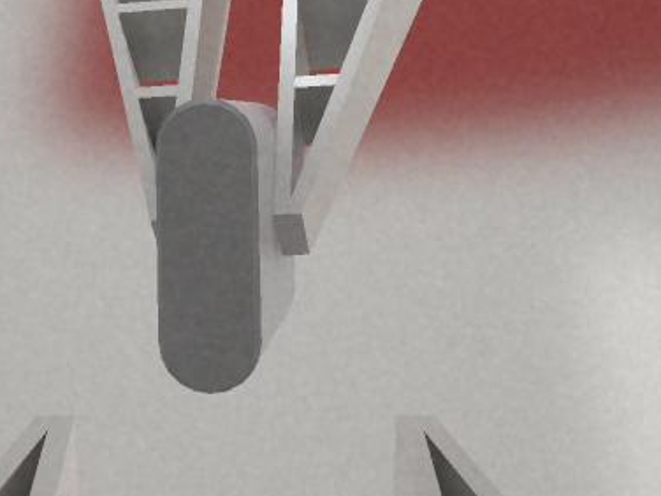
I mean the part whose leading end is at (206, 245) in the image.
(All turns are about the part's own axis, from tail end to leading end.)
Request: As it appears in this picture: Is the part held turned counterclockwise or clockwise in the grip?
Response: Clockwise
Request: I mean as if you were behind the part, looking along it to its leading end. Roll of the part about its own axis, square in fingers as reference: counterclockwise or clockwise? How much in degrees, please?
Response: Counterclockwise, 2.5°
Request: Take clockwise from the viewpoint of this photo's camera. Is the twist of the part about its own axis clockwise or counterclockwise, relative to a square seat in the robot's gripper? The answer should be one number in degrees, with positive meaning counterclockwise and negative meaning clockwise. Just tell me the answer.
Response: -2.5
